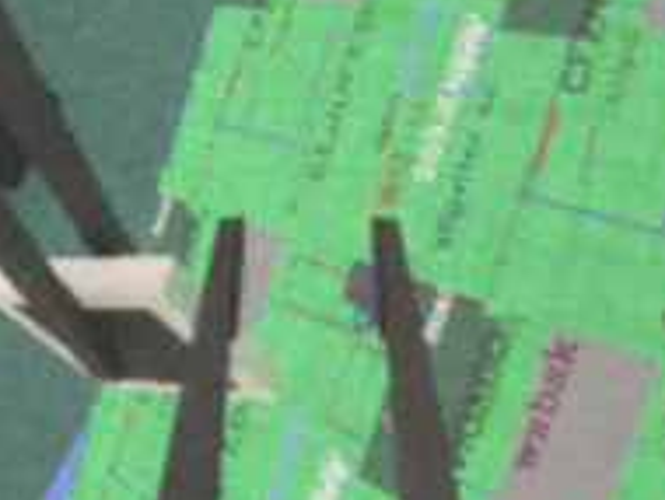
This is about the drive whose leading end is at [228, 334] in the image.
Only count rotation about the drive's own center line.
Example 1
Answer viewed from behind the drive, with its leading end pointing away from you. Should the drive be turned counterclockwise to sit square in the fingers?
Yes
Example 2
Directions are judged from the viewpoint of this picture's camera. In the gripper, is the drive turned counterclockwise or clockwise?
Counterclockwise
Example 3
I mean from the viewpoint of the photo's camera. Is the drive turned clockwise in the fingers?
No
